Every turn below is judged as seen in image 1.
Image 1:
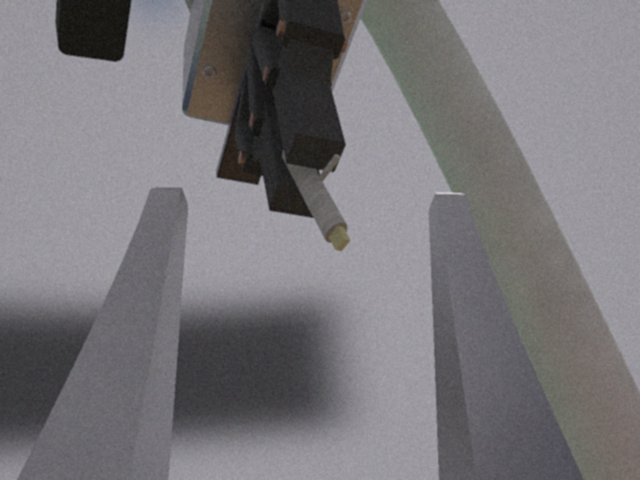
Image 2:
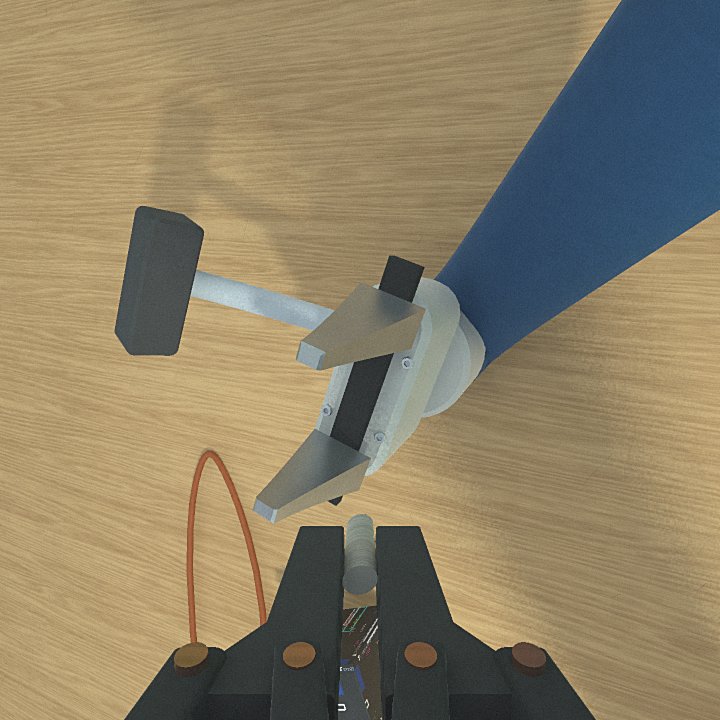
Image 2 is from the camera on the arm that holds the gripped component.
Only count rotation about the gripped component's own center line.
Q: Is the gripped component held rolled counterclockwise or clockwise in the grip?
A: Clockwise

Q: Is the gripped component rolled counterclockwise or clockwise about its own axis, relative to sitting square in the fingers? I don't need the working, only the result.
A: Clockwise
